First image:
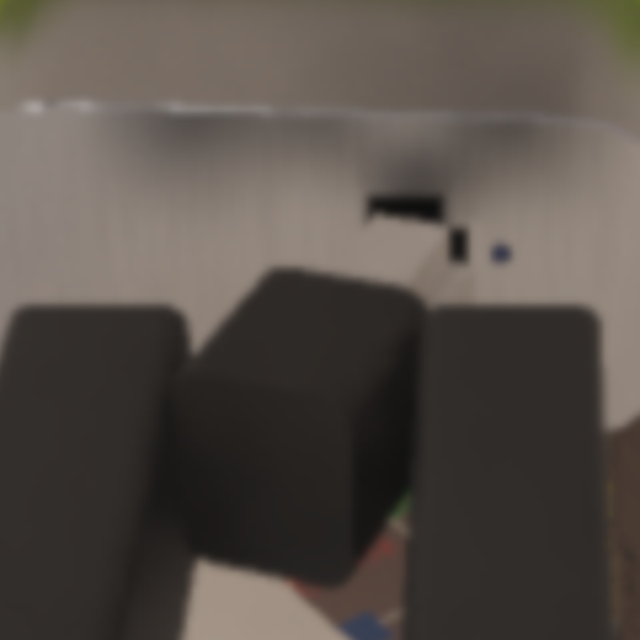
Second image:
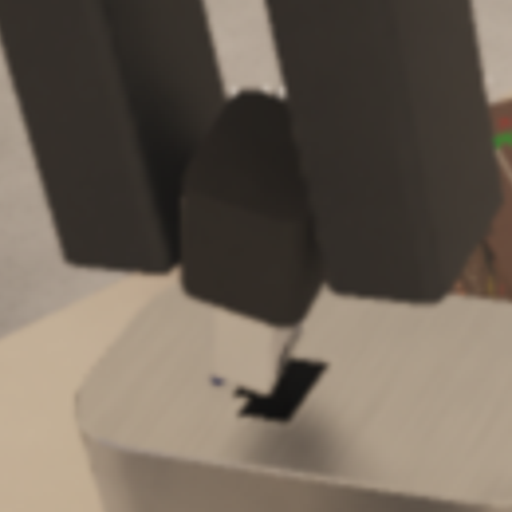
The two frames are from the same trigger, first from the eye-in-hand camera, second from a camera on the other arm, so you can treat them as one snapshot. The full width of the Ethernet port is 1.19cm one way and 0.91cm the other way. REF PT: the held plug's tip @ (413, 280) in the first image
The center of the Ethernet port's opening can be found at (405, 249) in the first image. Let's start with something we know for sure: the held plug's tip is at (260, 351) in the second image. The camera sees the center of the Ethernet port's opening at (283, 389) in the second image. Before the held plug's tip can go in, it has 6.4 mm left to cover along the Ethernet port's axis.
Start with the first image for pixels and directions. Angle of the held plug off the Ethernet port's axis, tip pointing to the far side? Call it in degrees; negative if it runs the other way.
6
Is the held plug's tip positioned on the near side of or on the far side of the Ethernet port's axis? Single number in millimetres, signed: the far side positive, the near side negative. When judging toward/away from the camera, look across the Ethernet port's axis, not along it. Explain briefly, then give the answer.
The first image: tip at (413, 280), Ethernet port at (405, 249)
The second image: tip at (260, 351), Ethernet port at (283, 389)
Let g be the gap along the axis, d the offset away from the first image's camera, and s the offset to the right in the first image
s ≈ 0.9 mm
In the first image it looks 2.6 mm out along the axis: 0.59 g + 0.81 d = 2.6
In the second image it looks 4.8 mm out along the axis: 0.81 g + 0.47 d + 0.35 s = 4.8
Solving: g = 6.4 mm, d = -1.4 mm
Answer: -1.4
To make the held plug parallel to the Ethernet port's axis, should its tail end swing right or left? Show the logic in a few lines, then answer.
Tip at (413, 280)
30 mm back along its center line: (273, 466)
If it were straight, that would be at (395, 522)
The difference has a component of 125.5 px left
At about 13.57 px/mm, that's 125.5 / 13.57 = 9.2 mm
Its tail end leans asin(9.2 / 30) = 18° that way, so its tip points right
Answer: right
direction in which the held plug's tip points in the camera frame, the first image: [0.30, -0.43, 0.85]
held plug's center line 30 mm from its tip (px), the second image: (269, 168)
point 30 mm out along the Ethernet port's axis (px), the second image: (232, 172)
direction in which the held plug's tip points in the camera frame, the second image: [-0.17, 0.58, 0.80]
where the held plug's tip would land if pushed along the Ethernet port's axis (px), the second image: (271, 395)
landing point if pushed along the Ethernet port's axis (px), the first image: (416, 237)
